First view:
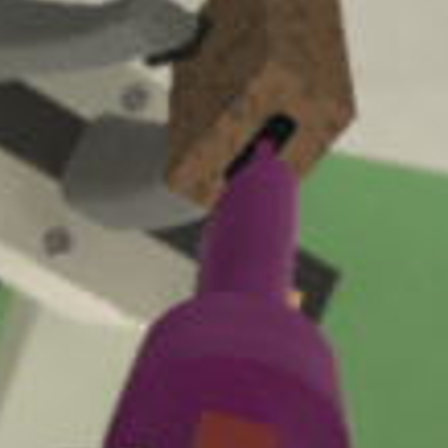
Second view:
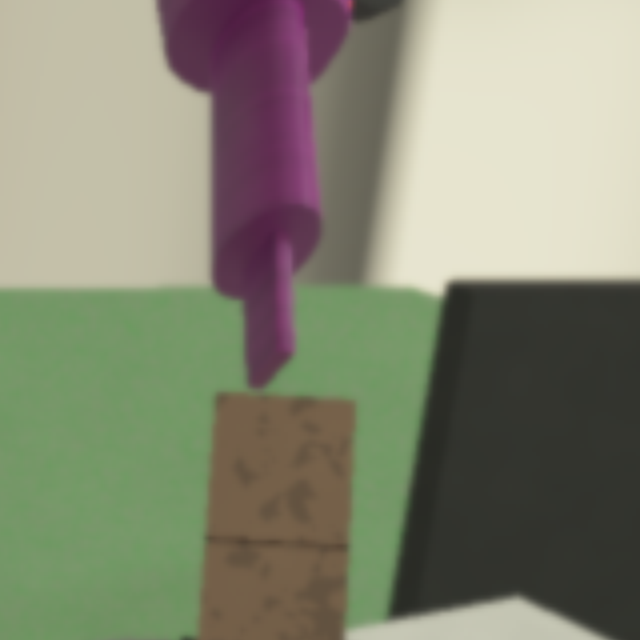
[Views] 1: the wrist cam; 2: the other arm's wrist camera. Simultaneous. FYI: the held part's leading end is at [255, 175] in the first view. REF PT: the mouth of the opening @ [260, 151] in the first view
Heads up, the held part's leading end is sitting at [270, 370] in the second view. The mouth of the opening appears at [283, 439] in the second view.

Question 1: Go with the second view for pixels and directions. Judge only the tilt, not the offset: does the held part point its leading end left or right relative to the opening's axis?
right

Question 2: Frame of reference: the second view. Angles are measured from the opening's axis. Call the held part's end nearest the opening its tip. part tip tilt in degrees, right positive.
5.6

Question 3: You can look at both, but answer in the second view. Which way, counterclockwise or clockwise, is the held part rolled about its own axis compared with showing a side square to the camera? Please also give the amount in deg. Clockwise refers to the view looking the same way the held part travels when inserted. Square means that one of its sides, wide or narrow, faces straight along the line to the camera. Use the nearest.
22.5 degrees counterclockwise

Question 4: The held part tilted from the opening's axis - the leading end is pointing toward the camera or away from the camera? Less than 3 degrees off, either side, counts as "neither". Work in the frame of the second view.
neither

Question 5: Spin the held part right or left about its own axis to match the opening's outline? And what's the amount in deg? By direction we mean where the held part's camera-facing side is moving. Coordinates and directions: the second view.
20.5 degrees left

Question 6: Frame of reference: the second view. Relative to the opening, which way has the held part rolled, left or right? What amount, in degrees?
20.5 degrees right

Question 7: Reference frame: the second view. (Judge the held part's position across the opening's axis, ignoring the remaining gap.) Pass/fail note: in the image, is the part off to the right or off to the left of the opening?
Off to the left

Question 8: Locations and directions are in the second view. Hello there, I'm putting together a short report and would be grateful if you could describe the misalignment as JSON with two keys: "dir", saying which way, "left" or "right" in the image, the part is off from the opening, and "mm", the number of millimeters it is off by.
{"dir": "left", "mm": 1}

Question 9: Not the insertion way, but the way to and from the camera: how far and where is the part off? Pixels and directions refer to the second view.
1 mm too far from the camera

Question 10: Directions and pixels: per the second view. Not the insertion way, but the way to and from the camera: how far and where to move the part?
1 mm closer to the camera

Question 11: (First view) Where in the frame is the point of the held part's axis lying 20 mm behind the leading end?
[241, 291]

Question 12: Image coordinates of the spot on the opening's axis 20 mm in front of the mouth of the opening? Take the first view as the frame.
[264, 268]

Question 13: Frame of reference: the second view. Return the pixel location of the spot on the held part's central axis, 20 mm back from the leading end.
[261, 174]

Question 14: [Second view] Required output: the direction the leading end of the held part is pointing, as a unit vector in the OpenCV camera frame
[0.05, 0.95, -0.29]

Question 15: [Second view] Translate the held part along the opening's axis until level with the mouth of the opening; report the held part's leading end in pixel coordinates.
[266, 442]

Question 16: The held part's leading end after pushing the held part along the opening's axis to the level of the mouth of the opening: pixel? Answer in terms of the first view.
[254, 137]
